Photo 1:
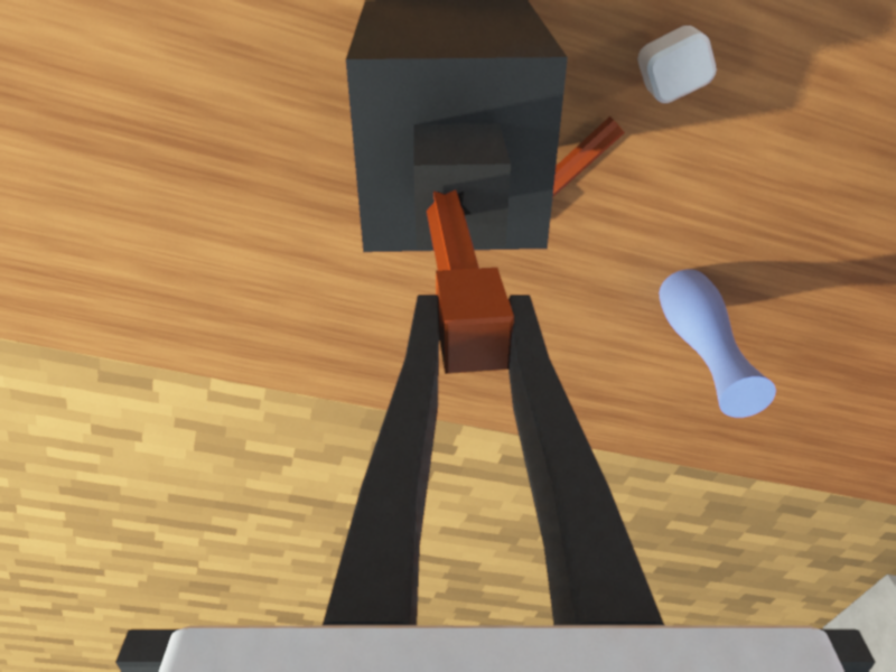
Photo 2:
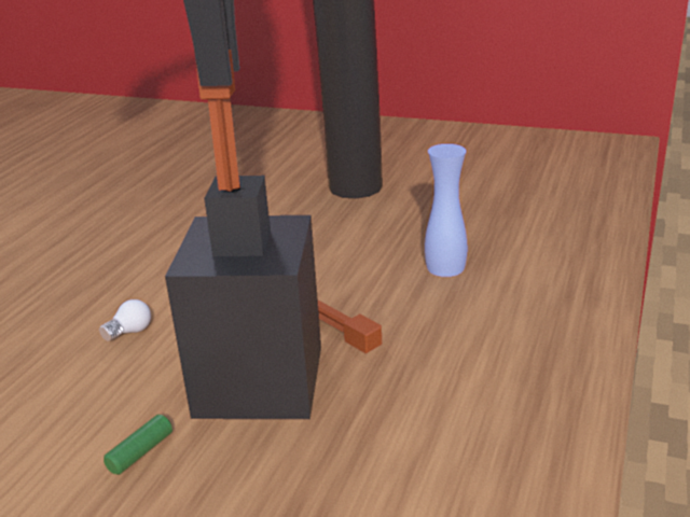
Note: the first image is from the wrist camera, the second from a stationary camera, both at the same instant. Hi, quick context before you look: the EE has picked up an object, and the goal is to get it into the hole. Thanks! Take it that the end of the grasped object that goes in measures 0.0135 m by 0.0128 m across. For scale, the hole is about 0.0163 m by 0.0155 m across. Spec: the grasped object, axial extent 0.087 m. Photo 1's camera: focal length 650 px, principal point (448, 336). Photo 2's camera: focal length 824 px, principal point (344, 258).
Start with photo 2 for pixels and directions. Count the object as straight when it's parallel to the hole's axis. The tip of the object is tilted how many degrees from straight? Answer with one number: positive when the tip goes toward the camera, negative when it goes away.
+4°
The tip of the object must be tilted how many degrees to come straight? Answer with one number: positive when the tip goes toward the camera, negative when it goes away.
-4°
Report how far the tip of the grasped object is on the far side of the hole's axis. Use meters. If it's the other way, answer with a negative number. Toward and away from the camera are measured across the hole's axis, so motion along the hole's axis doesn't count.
-0.002
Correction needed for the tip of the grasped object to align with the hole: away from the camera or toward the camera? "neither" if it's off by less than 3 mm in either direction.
neither
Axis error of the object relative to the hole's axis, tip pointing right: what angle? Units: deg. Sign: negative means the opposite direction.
-1
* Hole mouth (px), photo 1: (450, 208)
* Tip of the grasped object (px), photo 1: (444, 204)
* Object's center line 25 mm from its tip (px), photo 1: (452, 236)
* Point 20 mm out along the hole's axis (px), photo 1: (452, 233)
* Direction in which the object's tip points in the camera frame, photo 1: [-0.11, -0.60, 0.79]
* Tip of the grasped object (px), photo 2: (228, 187)
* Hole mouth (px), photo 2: (233, 189)
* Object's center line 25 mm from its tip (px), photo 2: (224, 150)
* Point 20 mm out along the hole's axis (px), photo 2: (230, 160)
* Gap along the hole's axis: 0.002 m
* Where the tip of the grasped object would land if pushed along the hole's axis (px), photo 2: (229, 190)
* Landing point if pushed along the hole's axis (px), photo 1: (444, 201)
